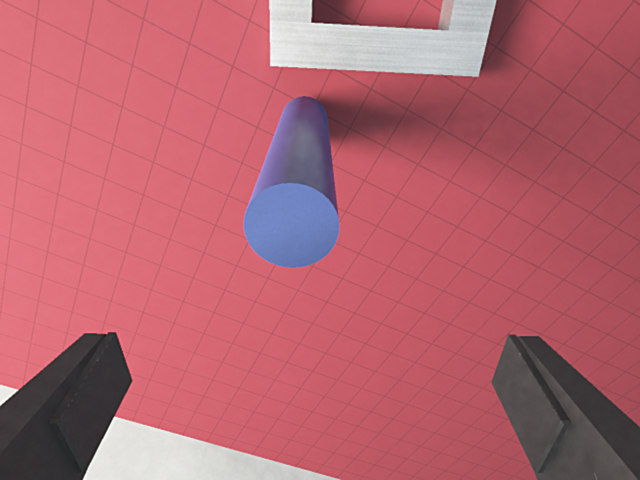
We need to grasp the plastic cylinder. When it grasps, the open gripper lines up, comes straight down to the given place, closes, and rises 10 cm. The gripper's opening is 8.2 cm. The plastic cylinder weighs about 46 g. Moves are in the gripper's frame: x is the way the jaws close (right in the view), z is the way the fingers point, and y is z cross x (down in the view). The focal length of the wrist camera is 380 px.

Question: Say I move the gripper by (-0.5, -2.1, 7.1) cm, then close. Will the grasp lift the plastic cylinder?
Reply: Yes

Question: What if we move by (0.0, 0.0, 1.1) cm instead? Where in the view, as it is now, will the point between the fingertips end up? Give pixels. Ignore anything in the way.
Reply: (313, 322)

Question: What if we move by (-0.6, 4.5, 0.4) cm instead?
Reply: (290, 458)

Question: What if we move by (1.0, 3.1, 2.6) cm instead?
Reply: (344, 364)

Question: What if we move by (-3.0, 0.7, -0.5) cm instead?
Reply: (176, 396)

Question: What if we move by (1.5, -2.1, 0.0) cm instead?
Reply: (391, 281)

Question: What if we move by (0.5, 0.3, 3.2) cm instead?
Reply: (331, 280)

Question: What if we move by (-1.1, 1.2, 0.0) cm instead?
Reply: (264, 393)

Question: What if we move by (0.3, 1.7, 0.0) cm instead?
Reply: (324, 406)
